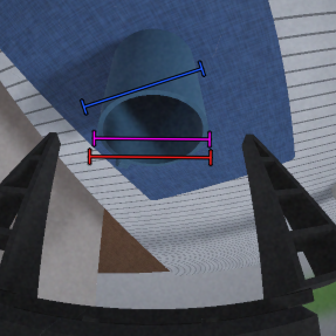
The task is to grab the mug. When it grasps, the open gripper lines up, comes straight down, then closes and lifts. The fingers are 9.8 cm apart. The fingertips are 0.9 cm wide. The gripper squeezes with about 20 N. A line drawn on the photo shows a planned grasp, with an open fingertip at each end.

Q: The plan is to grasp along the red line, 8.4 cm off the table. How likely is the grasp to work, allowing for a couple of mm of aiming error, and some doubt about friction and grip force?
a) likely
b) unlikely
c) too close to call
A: b
